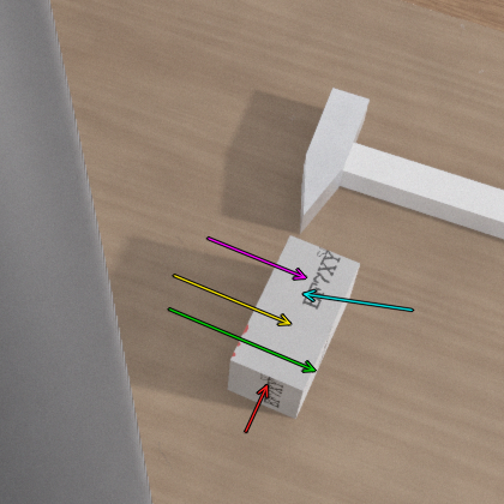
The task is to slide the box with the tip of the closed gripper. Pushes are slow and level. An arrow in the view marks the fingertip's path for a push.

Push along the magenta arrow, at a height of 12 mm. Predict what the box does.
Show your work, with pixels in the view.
The push goes from (208, 238) to (304, 277).
In the view, it goes mostly right.
The center of mass is at (293, 327). Projected to the push's height, it's at (291, 333).
The push's line passes above the center of mass.
Pushing right, above the center of mass, turns it clockwise.
Answer: It slides, and turns clockwise by about 25° (seen from above).
